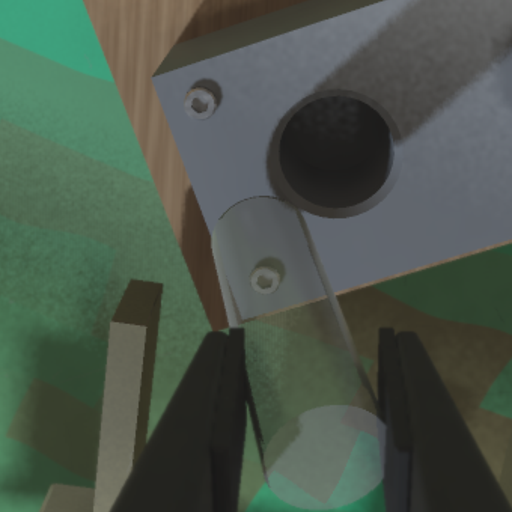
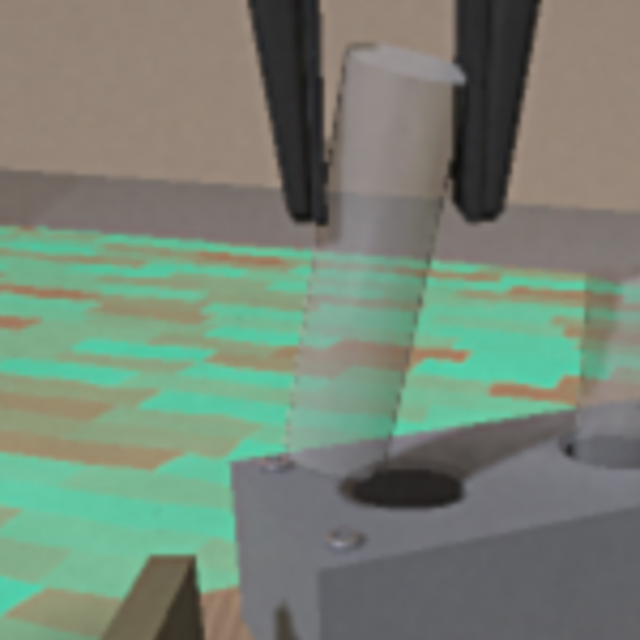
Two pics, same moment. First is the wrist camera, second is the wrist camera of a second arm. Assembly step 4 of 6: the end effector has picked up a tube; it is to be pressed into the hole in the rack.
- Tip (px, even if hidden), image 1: [259, 237]
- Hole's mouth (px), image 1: [336, 155]
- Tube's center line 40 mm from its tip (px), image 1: [311, 404]
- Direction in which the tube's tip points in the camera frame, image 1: [-0.18, -0.51, 0.84]
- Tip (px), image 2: [335, 455]
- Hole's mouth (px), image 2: [409, 483]
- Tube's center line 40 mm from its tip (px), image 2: [392, 151]
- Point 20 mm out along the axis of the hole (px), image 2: [409, 348]
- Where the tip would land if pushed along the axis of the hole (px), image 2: [337, 513]
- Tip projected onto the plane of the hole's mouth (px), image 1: [261, 218]
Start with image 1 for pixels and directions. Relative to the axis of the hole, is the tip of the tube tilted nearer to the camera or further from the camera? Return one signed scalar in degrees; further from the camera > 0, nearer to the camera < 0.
-9
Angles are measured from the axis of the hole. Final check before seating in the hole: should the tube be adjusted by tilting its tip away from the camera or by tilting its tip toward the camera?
It should be adjusted by tilting its tip 9° away from the camera.
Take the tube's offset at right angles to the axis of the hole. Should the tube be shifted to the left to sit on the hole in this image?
No
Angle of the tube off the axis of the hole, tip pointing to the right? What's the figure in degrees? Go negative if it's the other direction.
-11
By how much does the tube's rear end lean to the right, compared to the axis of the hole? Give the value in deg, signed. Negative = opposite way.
11
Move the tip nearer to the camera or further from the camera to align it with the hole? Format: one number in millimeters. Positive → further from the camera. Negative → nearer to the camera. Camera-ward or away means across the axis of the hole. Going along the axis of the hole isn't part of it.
-10
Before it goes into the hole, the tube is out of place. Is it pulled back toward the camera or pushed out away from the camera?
Pushed out
